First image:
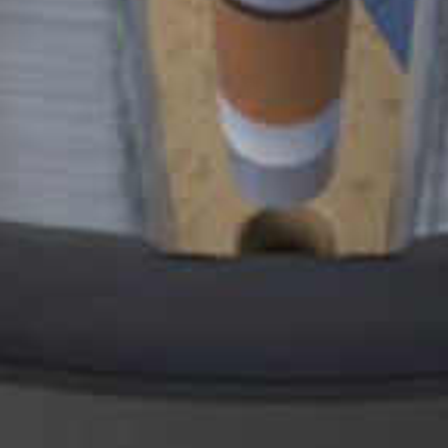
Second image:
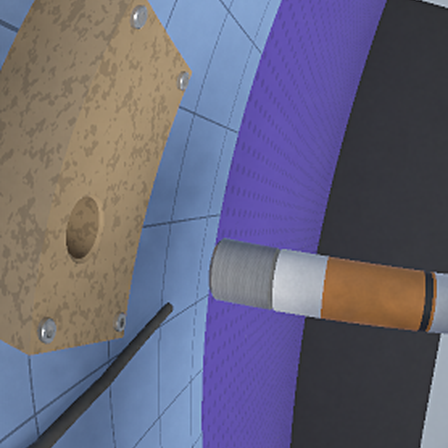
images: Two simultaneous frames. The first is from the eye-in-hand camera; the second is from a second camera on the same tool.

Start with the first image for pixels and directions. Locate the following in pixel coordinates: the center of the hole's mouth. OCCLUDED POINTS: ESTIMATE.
(288, 241)
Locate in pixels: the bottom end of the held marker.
(281, 164)
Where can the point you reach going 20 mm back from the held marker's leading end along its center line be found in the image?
(281, 96)
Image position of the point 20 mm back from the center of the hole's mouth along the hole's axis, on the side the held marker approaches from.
(289, 206)
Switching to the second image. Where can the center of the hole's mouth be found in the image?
(85, 228)
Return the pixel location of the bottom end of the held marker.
(216, 268)
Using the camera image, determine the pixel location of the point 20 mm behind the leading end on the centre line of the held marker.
(300, 283)
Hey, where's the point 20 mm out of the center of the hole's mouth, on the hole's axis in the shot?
(147, 249)
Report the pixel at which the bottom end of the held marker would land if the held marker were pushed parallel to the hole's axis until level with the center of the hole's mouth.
(84, 226)
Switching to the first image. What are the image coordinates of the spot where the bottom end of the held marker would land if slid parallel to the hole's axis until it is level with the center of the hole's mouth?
(281, 241)
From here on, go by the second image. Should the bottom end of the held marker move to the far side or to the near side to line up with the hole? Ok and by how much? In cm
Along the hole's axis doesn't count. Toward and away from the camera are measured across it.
Far side, 0.1 cm
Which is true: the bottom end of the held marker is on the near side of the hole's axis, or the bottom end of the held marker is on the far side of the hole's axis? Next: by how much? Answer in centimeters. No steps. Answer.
Near side, 0.1 cm
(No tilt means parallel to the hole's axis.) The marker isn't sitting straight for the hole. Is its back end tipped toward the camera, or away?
Away
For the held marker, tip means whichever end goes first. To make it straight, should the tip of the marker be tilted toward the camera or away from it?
The tip should be tilted 2° away from the camera.
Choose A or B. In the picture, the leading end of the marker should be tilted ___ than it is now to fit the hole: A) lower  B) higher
B
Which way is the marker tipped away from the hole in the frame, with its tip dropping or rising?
dropping
